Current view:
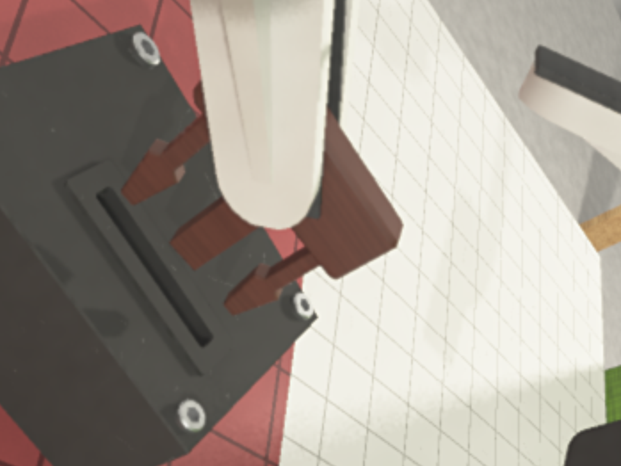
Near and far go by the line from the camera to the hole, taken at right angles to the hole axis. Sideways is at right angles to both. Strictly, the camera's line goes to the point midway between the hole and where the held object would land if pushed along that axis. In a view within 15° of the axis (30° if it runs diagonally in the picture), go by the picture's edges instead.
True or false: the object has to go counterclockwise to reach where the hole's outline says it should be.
False.

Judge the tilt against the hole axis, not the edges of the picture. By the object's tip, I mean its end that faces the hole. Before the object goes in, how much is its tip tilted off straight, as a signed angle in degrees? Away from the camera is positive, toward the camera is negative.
-2°

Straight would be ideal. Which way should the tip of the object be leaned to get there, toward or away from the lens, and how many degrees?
Away from the lens, 2°

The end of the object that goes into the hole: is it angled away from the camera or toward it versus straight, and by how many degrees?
Toward the camera, 2°
